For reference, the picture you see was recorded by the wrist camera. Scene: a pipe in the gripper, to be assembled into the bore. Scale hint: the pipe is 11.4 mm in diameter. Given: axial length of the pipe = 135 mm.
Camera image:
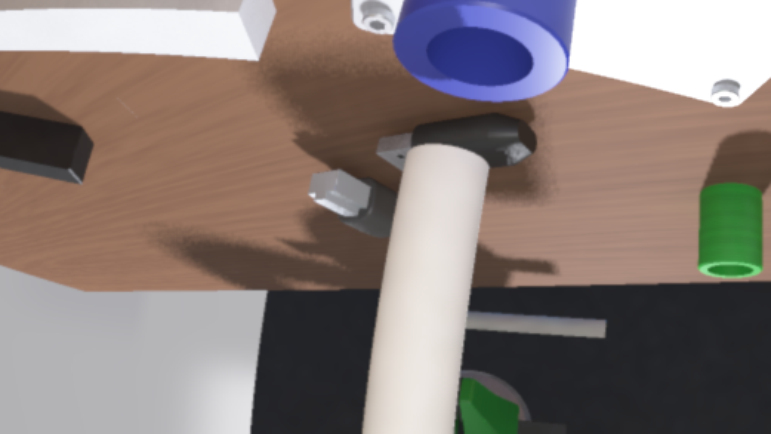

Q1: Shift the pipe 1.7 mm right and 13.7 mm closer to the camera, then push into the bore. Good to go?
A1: Yes. It's already straight, so go ahead.
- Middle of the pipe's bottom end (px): (447, 162)
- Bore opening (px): (479, 58)
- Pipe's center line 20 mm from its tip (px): (423, 307)
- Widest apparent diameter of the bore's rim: 108 px
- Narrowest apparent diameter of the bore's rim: 58 px
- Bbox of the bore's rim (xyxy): [426, 26, 533, 86]
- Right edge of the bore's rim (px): (532, 68)
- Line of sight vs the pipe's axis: 68°
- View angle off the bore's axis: 58°
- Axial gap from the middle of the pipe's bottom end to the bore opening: 8.5 mm
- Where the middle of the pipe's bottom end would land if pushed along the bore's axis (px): (457, 107)
